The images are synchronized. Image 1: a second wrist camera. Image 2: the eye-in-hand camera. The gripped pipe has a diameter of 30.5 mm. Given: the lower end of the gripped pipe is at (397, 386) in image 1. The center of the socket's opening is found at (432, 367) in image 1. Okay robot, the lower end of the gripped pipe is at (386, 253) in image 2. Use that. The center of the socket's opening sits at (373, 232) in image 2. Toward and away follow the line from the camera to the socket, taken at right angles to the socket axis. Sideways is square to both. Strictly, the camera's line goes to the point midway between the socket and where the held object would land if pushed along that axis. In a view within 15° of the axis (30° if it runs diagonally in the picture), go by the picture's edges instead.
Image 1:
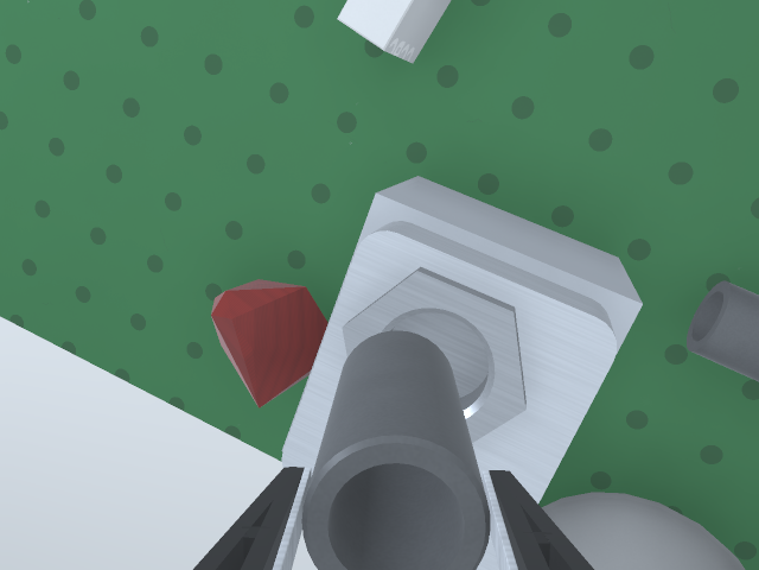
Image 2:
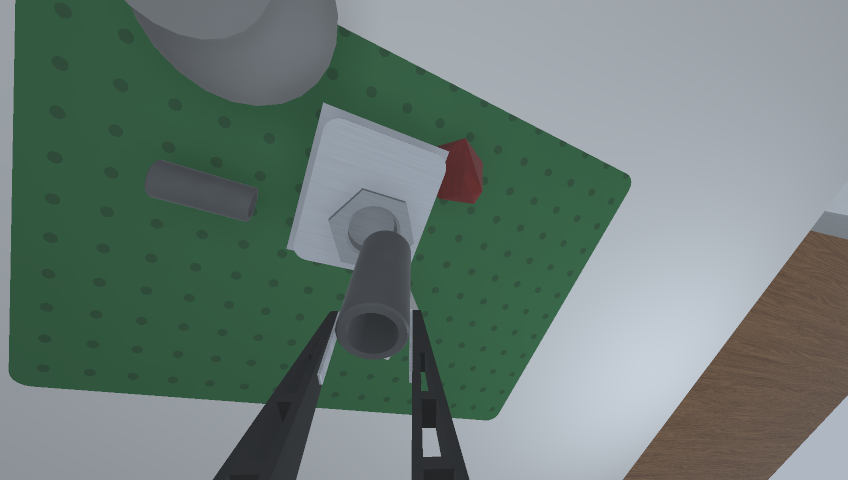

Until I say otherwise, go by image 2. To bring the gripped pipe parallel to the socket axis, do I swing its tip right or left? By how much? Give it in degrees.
left, 13 degrees

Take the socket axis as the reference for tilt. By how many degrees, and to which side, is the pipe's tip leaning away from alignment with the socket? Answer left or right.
13 degrees, right

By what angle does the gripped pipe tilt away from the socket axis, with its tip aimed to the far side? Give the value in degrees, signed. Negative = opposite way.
-1

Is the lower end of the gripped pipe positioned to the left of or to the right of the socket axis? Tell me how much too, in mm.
right, 4.0 mm

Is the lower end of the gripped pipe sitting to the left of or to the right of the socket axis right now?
right

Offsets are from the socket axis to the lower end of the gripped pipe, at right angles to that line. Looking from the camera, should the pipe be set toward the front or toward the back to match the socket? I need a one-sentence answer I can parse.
It should be set toward the front.

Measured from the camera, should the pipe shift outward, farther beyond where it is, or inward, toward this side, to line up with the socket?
Inward
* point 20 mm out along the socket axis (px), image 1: (419, 393)
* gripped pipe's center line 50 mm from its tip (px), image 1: (396, 472)
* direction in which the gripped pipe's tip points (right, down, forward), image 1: [0.03, -0.17, 0.98]
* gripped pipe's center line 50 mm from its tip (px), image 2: (377, 304)
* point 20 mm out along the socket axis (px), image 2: (376, 243)
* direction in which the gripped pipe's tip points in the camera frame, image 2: [-0.03, -0.44, 0.90]
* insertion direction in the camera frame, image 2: [-0.24, -0.37, 0.90]
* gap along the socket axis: 26.2 mm
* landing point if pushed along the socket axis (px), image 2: (381, 237)
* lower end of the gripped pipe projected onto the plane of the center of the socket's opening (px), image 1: (415, 353)

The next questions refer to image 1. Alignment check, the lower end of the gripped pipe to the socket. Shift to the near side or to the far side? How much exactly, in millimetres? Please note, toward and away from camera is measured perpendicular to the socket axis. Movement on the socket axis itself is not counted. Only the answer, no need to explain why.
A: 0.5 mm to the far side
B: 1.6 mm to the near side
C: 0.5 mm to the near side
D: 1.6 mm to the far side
D

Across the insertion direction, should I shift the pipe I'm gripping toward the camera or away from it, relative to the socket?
I should shift it away from the camera.

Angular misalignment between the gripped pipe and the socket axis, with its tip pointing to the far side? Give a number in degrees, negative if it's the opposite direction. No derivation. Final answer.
+9

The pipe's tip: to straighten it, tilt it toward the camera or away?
Toward, by 9°.

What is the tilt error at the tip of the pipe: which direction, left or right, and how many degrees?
Left, 9°
